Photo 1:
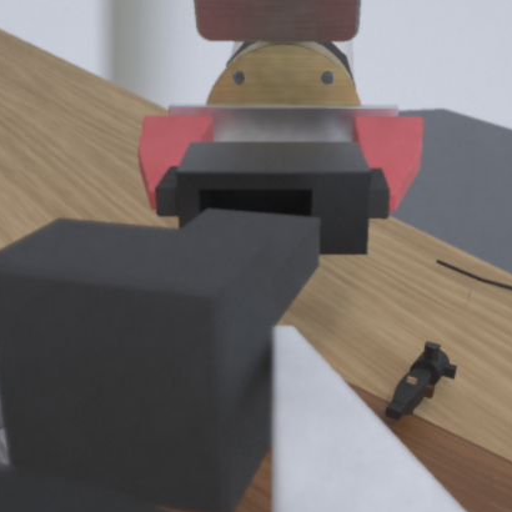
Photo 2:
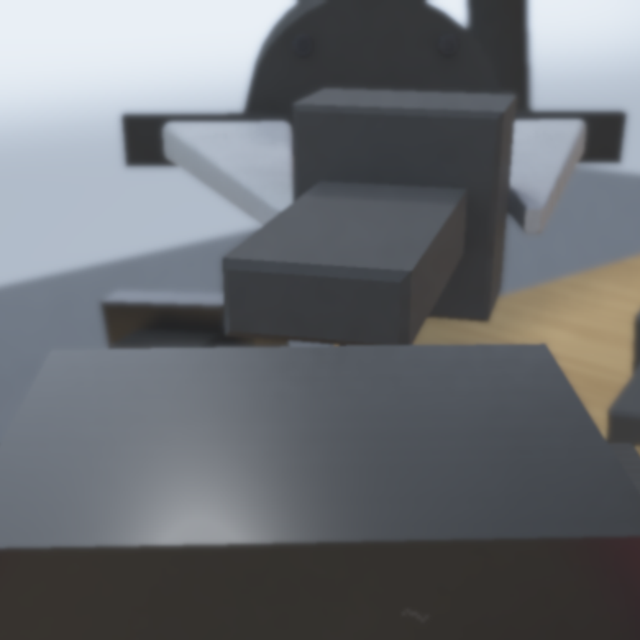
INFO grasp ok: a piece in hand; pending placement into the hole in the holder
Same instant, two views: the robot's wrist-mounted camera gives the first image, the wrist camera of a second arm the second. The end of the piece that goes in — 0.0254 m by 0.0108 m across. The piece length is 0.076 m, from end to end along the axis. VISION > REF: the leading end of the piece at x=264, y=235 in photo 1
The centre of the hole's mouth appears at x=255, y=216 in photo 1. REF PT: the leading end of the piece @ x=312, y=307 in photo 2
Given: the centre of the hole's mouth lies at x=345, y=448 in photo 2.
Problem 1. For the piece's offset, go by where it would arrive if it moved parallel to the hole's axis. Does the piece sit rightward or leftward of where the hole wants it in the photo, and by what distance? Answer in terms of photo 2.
Leftward, 2.3 mm
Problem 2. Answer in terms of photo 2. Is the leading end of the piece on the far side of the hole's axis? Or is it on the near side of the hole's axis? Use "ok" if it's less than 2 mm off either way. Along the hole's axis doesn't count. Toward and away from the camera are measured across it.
Near side
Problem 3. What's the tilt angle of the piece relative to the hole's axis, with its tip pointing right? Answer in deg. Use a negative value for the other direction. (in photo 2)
-16
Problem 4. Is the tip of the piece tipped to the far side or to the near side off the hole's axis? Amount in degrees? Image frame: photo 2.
2° to the near side
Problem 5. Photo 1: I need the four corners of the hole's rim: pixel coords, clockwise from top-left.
x=198, y=188, x=312, y=188, x=311, y=242, x=200, y=242
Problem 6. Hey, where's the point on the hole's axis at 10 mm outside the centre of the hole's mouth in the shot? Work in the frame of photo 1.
x=254, y=227
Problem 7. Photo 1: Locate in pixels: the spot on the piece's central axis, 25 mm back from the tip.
x=226, y=273
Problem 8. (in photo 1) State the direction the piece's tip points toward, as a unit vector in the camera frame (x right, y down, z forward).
[0.28, -0.38, 0.88]
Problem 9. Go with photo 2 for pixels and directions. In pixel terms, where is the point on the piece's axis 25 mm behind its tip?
x=355, y=257
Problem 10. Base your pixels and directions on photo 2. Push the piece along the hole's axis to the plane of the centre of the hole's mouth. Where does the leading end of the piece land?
x=319, y=405
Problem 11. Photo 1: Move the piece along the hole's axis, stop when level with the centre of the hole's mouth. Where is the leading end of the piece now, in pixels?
x=266, y=197
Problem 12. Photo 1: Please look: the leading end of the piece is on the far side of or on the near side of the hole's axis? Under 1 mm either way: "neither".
Near side
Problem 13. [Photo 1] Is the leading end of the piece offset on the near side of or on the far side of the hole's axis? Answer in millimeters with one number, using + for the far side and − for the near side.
-5.1
